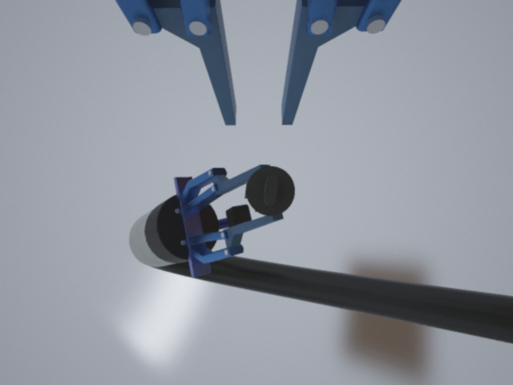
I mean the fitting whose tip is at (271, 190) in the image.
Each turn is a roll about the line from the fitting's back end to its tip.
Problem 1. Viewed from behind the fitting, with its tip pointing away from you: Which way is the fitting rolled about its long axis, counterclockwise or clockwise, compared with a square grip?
counterclockwise

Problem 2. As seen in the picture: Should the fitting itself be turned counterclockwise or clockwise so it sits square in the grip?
counterclockwise

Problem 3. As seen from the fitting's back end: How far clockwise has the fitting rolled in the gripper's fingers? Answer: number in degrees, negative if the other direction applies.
-20
